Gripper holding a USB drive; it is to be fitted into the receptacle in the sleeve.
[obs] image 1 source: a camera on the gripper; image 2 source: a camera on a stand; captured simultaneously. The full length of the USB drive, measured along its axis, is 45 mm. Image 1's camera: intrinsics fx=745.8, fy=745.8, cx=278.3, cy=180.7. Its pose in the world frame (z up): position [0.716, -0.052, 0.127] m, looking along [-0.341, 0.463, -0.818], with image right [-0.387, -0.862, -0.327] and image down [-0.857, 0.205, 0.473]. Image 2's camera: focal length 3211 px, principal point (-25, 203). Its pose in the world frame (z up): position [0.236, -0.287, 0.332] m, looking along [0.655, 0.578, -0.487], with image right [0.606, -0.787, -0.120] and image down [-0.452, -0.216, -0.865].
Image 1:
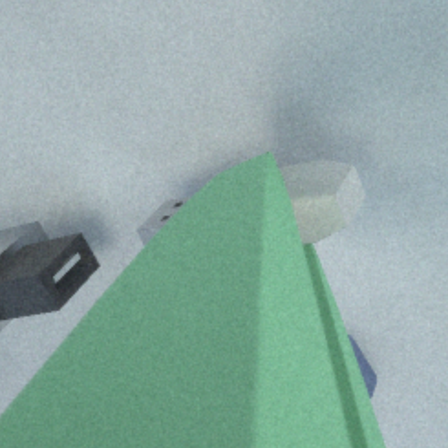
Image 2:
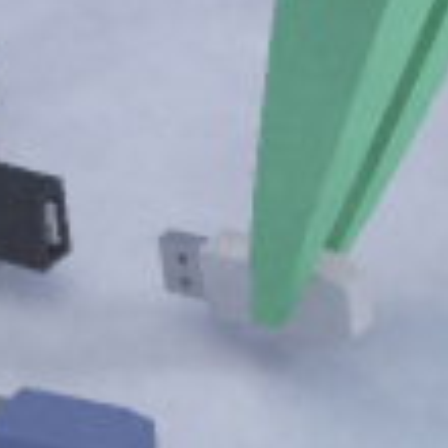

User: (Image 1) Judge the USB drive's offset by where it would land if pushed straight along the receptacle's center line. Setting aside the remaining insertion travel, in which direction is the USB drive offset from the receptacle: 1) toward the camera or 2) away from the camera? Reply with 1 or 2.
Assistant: 2
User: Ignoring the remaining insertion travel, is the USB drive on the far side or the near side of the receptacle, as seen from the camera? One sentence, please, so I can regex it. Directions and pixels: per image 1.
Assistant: It is on the far side.
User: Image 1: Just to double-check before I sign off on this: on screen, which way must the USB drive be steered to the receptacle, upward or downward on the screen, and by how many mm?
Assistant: Downward, 6.0 mm
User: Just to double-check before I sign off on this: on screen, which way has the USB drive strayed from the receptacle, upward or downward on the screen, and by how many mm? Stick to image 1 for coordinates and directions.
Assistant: Upward, 6.0 mm
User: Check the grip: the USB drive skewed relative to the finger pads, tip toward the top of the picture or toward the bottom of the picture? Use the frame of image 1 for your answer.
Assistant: Up
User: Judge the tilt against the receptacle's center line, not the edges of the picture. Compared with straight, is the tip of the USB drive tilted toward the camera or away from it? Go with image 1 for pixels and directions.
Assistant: The tip is tilted 3° away from the camera.
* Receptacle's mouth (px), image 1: (71, 270)
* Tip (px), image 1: (154, 223)
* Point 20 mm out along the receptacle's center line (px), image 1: (142, 255)
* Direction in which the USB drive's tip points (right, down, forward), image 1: [-0.85, 0.14, 0.50]
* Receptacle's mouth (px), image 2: (54, 226)
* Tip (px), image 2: (167, 260)
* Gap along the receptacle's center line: 23.6 mm
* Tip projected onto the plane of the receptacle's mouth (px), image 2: (70, 233)
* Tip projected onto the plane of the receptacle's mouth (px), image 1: (71, 242)
